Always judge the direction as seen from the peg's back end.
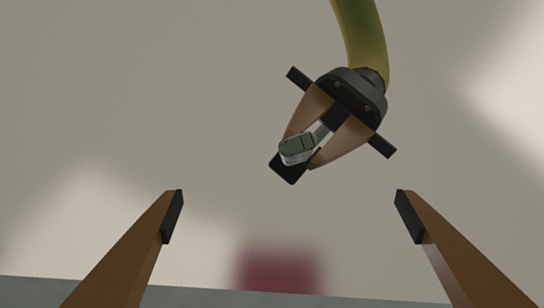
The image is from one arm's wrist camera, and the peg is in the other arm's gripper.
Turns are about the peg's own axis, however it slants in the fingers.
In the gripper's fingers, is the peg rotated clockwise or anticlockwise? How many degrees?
Anticlockwise, 31.5 deg
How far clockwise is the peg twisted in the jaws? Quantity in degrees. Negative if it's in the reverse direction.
-31.5
